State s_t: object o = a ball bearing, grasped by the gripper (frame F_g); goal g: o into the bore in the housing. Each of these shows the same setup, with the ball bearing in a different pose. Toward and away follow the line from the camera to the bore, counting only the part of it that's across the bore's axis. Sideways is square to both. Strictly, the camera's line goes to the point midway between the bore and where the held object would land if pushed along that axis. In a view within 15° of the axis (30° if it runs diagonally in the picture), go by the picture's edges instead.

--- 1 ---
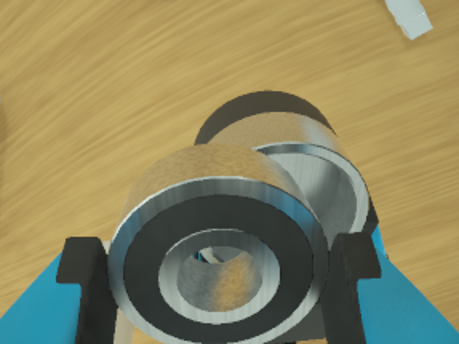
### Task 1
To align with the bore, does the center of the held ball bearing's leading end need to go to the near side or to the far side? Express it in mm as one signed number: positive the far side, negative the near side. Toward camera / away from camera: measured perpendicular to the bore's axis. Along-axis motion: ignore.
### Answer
13.2
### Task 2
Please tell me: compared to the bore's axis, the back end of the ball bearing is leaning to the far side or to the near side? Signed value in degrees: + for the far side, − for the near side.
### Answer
-10
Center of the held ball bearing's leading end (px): x=215, y=234
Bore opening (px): x=282, y=223
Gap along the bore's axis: 14.4 mm

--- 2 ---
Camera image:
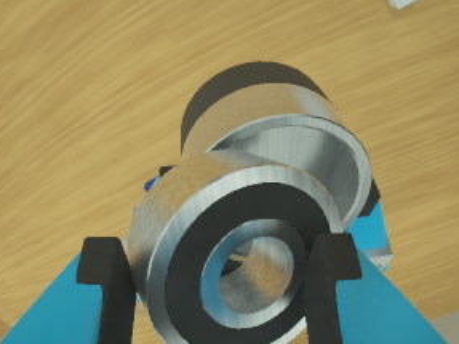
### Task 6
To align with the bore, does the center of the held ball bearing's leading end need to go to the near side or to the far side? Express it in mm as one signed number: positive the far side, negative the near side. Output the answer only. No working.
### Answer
4.4
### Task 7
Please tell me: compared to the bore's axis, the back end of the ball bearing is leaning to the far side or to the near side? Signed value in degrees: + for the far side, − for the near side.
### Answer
-18
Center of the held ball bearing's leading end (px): x=221, y=244
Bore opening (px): x=281, y=201
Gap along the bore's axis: 14.1 mm

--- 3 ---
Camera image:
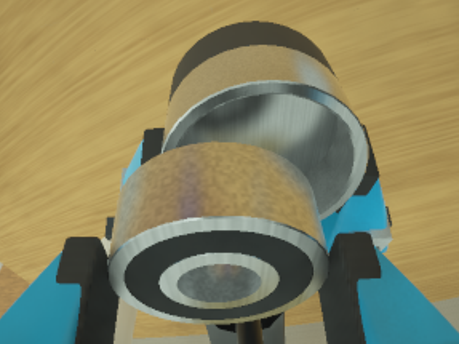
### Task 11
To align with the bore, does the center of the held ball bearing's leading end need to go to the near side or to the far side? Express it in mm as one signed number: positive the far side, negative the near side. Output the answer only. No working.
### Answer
-0.5
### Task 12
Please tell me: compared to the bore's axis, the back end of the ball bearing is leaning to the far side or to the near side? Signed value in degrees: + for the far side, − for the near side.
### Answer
2
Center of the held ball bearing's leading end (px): x=216, y=217
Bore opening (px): x=266, y=174
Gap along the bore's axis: 12.3 mm

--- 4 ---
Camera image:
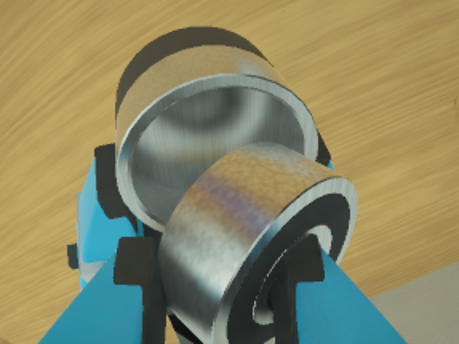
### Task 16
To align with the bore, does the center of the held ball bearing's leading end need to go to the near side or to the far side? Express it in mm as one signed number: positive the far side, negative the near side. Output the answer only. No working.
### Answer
-4.4
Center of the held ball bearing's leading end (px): x=237, y=235
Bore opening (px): x=222, y=170
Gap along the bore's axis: 18.1 mm

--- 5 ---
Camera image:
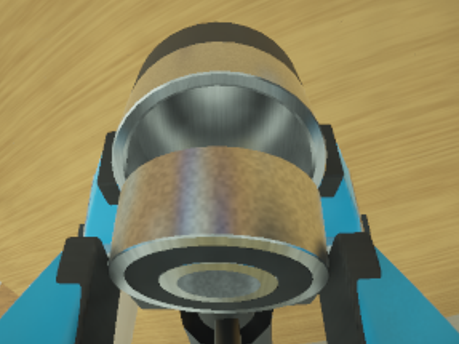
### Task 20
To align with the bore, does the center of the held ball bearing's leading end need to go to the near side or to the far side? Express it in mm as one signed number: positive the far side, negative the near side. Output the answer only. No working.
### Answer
-2.3
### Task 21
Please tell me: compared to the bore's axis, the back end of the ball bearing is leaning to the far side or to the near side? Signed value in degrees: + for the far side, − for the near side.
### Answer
13
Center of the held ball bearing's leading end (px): x=220, y=212
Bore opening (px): x=219, y=172
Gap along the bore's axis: 11.5 mm

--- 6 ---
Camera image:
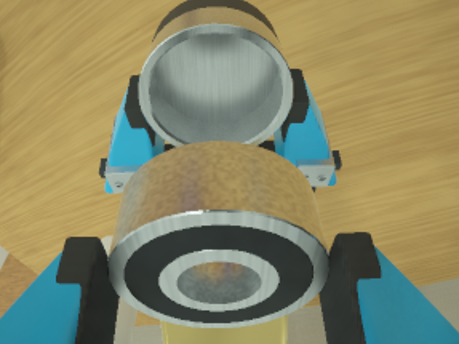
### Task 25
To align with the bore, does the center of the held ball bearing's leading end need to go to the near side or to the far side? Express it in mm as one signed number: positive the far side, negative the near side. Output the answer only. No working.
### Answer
0.0
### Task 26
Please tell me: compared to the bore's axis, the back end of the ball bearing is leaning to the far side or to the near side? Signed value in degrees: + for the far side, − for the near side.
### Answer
0
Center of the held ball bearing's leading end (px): x=217, y=219
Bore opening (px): x=216, y=97
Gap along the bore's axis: 54.9 mm

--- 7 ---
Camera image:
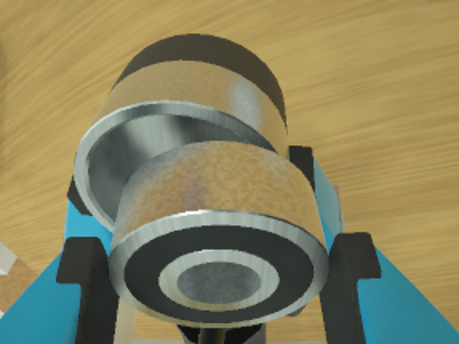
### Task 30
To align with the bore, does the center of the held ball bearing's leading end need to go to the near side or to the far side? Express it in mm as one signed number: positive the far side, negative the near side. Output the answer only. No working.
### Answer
-0.1
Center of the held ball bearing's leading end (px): x=217, y=219
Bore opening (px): x=178, y=197
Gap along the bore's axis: 4.6 mm

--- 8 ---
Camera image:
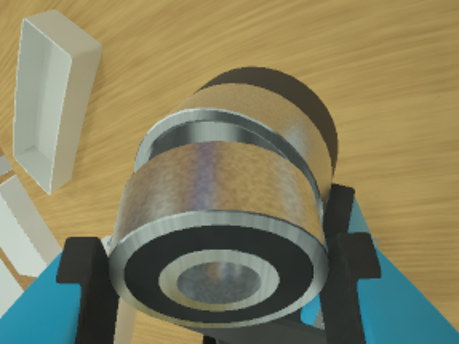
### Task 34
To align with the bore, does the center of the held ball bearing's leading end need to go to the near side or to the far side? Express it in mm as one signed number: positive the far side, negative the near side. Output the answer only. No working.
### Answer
5.2
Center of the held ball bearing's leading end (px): x=217, y=219
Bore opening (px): x=220, y=204
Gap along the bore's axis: 10.6 mm
